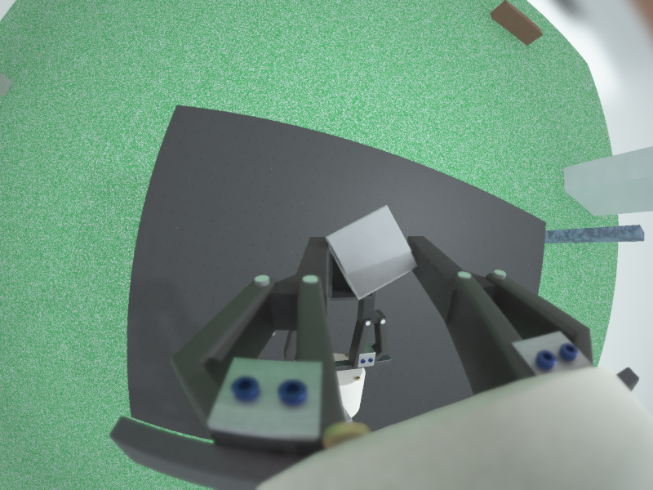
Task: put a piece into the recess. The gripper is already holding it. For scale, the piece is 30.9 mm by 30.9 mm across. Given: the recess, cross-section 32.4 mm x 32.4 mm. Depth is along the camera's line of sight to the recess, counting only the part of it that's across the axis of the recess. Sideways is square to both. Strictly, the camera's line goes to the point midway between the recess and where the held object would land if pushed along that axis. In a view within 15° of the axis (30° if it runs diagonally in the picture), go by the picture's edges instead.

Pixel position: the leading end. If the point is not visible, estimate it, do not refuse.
x=356, y=254
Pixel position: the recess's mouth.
x=353, y=276
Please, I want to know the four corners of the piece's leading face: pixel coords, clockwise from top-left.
x=329, y=246, x=364, y=227, x=383, y=262, x=347, y=281
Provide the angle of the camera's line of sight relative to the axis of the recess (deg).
21
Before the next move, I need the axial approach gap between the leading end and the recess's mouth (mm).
5.7
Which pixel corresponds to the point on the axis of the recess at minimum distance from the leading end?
x=355, y=278
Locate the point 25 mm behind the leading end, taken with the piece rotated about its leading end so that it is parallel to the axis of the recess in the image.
x=368, y=258
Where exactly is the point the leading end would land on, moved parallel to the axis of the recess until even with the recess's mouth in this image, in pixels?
x=353, y=253
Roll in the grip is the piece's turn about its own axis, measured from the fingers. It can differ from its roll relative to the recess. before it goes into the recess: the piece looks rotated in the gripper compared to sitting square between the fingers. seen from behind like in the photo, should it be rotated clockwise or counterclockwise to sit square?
clockwise
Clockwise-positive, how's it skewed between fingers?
-28°
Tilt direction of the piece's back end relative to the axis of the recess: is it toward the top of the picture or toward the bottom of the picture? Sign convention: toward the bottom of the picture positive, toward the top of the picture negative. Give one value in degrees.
-1
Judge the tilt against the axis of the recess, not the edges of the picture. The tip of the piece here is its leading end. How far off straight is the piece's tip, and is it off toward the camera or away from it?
15°, away from the camera
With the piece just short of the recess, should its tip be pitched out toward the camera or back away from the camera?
Out toward the camera
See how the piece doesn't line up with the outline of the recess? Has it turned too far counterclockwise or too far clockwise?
counterclockwise
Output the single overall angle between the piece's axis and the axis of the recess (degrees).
15
